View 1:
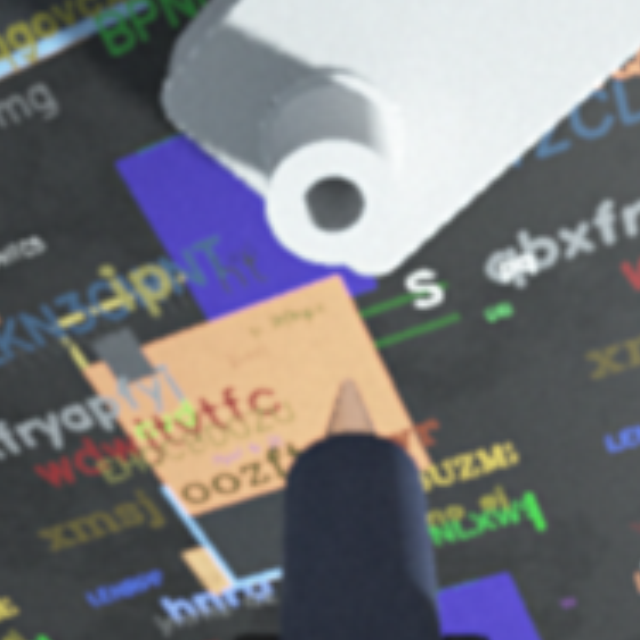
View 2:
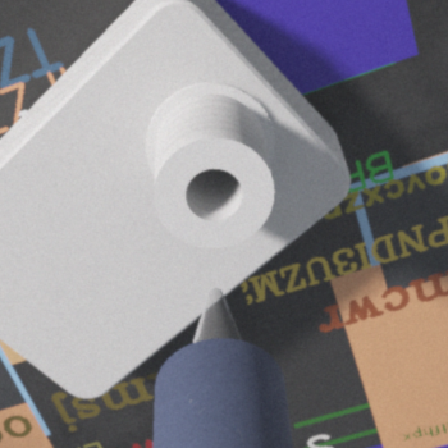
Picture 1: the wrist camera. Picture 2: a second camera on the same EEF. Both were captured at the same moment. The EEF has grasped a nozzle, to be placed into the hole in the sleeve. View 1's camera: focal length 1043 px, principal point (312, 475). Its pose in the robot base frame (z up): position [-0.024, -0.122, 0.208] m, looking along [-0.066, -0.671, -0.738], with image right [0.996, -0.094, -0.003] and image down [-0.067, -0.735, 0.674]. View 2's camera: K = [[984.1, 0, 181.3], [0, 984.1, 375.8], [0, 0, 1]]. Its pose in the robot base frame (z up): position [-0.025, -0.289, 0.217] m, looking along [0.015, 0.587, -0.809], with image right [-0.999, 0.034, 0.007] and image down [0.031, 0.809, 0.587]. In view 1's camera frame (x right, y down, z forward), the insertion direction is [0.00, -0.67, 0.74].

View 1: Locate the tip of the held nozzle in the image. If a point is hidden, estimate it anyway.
(348, 384)
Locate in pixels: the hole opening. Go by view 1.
(333, 204)
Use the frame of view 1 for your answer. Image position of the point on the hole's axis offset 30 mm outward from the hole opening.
(336, 301)
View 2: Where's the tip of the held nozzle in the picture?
(215, 293)
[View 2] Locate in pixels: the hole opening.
(214, 195)
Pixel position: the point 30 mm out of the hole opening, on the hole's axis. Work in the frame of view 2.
(220, 275)
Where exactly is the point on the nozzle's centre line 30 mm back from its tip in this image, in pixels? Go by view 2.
(221, 427)
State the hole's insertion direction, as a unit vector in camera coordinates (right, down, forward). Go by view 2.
[-0.01, -0.59, 0.81]
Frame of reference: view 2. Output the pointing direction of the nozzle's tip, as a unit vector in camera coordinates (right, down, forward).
[0.00, -0.63, 0.78]
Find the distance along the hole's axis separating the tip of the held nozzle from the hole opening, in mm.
44 mm
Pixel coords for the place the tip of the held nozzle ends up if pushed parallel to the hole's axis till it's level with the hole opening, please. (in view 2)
(207, 171)
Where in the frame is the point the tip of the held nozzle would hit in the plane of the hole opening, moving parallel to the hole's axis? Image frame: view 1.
(342, 229)
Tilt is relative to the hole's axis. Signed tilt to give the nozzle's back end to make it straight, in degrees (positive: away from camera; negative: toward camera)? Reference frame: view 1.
+3°
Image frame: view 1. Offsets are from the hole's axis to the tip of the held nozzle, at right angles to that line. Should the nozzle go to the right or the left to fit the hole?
It should go to the left.
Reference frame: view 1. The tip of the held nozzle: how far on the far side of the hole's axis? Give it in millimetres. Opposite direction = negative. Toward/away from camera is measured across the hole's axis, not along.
5
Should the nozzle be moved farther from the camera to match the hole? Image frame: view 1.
No
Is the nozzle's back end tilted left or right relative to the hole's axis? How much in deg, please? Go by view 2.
left, 1 degree
